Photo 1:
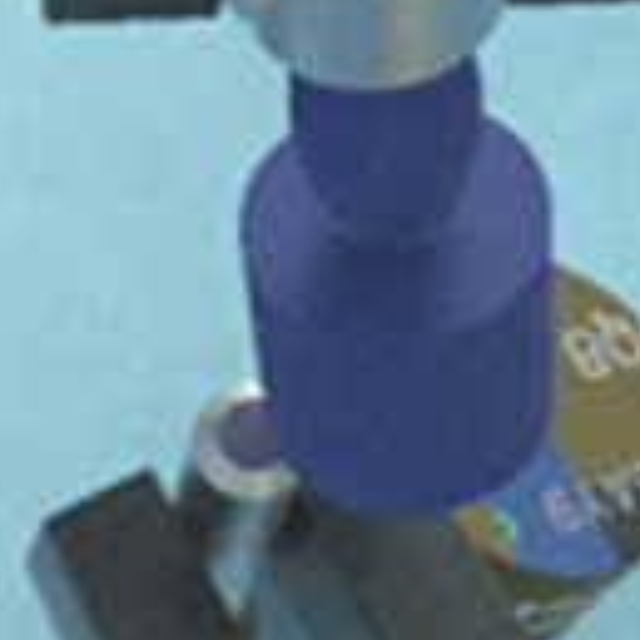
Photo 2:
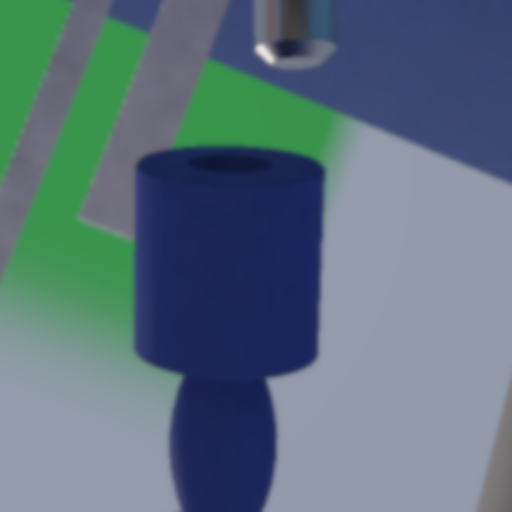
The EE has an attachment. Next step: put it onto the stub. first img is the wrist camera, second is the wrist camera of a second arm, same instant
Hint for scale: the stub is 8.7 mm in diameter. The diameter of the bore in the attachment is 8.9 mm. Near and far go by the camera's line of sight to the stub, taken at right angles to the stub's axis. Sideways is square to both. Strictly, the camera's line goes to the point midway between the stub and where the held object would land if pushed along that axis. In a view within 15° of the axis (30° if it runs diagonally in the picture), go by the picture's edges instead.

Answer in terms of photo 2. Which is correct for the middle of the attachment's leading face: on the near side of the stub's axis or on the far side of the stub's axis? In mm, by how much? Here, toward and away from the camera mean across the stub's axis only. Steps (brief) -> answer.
Photo 2: leading end at x=230, y=163, stub at x=296, y=63
Photo 1: leading end at x=408, y=398, stub at x=254, y=434
Let g be the gap along the axis, d the offset away from photo 2's camera, and s the offset to the right in photo 2
s ≈ -7.2 mm
In photo 2 it looks 10.2 mm out along the axis: 0.97 g + 0.22 d = 10.2
In photo 1 it looks 8.8 mm across the axis (right is positive): -0.84 d - 0.55 s = 8.8
Solving: g = 11.8 mm, d = -5.8 mm
=> near side, 5.8 mm
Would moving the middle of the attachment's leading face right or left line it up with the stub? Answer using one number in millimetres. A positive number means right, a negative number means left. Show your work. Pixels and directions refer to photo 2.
Leading end at x=230, y=163, stub at x=296, y=63
Gap along the axis ≈ 11.9 mm
Pushed straight on, it lands at x=227, y=52
Its miss has a component of 68.1 px left
Scale that way ≈ 9.43 px/mm
Offset = 68.1 / 9.43 = 7.2 mm
=> 7.2
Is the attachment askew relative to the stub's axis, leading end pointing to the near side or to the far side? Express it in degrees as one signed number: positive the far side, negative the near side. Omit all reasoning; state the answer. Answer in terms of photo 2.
-21
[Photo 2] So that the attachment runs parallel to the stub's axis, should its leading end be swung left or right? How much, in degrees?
left, 3 degrees
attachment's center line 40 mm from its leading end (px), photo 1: x=377, y=9
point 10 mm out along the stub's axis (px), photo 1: x=268, y=397
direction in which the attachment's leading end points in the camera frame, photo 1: [0.20, 0.53, 0.83]
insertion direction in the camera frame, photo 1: [0.03, 0.22, 0.97]
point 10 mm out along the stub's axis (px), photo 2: x=298, y=153
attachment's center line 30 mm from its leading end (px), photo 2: x=223, y=433
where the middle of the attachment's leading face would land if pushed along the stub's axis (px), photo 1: x=384, y=442
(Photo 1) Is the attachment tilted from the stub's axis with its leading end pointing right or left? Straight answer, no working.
right
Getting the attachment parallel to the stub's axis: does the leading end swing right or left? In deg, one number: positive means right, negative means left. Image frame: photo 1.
-17
